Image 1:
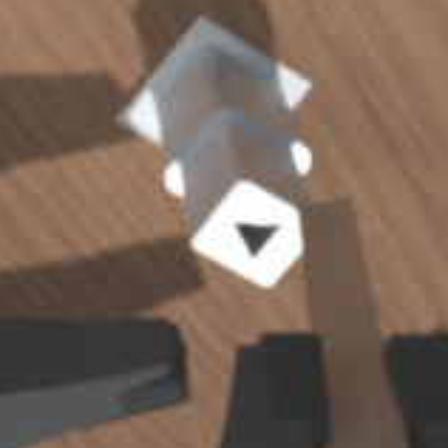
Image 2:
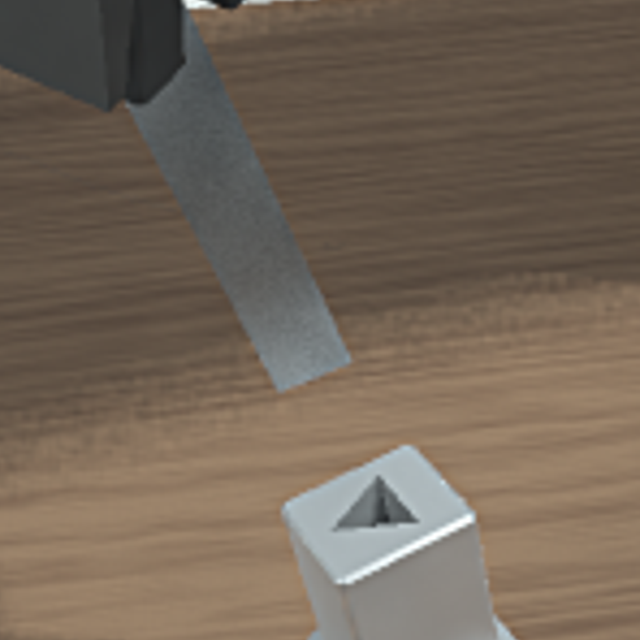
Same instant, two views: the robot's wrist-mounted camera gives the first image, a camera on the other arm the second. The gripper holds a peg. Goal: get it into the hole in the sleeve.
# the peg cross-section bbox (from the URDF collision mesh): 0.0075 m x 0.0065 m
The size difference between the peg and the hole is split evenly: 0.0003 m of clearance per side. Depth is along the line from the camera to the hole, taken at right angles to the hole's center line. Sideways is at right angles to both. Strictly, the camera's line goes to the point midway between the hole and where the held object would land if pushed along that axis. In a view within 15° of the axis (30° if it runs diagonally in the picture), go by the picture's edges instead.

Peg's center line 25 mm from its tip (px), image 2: x=202, y=143
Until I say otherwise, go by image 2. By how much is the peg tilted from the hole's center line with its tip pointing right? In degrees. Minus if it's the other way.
8.7
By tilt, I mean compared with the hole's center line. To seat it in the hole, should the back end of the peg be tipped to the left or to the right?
right
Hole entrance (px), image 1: x=256, y=236
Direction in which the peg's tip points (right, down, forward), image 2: [0.24, 0.63, 0.74]
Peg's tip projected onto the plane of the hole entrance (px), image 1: x=311, y=180
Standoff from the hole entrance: 9.7 mm
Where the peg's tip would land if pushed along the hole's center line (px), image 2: x=332, y=441
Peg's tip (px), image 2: x=311, y=364
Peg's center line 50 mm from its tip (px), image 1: x=364, y=441
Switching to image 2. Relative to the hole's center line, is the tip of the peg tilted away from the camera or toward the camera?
Away
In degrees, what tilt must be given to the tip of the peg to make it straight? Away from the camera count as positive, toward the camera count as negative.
-2.5°
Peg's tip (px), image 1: x=324, y=215
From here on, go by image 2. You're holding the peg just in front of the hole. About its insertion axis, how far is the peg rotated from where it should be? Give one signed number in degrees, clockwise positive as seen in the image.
-15.1°
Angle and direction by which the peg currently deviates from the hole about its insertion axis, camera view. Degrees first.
15.1° counterclockwise
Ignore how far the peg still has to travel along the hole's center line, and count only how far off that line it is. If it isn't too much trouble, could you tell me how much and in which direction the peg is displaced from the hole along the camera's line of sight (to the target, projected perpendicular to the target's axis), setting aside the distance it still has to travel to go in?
11.4 mm away from the camera
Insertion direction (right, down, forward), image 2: [0.11, 0.70, 0.70]
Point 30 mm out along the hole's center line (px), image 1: x=292, y=363
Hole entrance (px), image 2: x=376, y=508
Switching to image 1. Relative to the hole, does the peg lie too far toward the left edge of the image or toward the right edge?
It lies too far toward the right edge.
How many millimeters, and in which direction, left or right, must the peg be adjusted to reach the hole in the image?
9.9 mm, left
